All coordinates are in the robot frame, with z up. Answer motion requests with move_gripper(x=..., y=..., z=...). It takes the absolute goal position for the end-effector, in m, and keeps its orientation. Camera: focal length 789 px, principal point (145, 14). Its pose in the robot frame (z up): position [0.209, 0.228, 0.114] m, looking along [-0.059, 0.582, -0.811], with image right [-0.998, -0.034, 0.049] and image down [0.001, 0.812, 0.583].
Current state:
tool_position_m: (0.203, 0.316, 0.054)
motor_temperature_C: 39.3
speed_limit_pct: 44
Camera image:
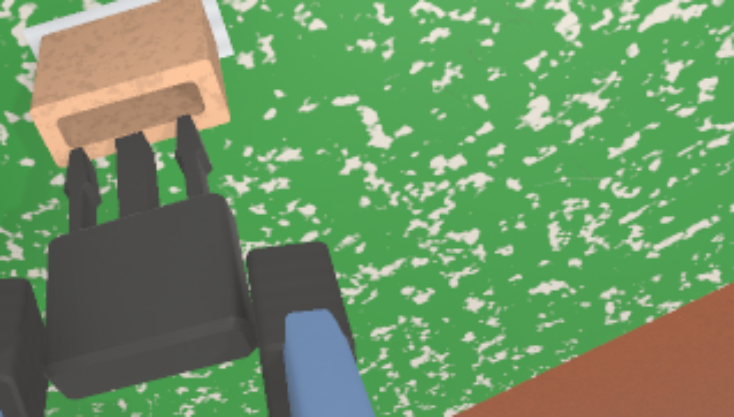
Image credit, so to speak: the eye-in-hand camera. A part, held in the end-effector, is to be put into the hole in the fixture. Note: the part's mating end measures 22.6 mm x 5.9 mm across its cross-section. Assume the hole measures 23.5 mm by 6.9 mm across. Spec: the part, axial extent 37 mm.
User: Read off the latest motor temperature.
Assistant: 39.3 C
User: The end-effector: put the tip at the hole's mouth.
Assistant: move_gripper(x=0.204, y=0.312, z=0.051)
